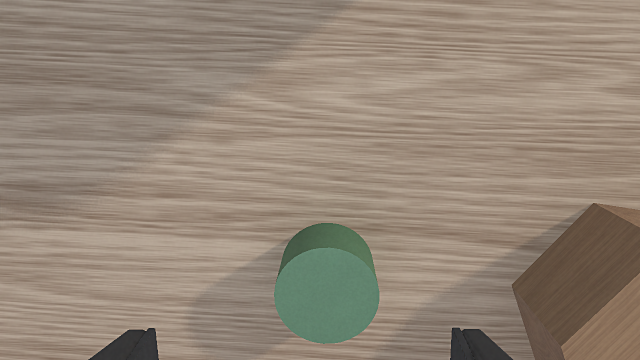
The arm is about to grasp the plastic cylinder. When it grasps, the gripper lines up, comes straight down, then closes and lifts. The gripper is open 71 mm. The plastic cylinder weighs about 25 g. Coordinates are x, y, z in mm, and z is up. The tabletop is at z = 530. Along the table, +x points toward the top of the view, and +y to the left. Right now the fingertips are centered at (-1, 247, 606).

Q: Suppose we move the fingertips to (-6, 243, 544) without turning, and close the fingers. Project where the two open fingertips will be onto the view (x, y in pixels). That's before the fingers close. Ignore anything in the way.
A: (228, 264) and (420, 263)

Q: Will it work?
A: Yes.

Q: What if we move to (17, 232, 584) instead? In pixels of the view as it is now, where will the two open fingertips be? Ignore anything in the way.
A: (234, 245) and (491, 244)

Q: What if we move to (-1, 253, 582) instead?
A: (164, 300) and (407, 299)
